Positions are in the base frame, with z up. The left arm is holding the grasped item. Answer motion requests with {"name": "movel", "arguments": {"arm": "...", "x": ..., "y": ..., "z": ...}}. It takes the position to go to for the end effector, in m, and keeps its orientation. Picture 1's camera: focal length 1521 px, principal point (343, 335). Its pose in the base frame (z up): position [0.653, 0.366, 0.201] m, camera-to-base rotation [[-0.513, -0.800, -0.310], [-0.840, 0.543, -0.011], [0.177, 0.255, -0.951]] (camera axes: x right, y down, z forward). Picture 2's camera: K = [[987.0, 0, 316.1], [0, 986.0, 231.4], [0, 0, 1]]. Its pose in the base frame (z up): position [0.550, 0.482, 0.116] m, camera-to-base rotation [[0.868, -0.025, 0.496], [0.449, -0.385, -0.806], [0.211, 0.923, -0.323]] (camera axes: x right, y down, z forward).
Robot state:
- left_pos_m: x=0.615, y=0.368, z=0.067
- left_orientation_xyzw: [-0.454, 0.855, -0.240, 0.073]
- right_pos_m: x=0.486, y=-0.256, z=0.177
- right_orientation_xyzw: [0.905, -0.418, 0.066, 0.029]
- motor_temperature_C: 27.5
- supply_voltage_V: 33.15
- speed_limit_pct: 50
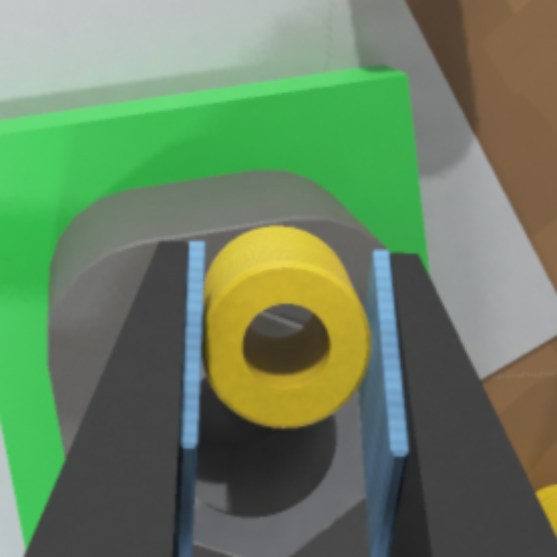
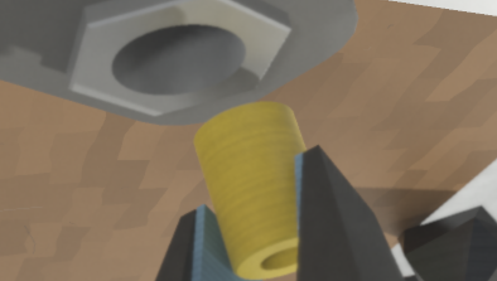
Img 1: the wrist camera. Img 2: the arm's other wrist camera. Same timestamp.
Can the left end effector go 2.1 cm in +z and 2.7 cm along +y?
{"name": "movel", "arguments": {"arm": "left", "x": 0.615, "y": 0.395, "z": 0.088}}
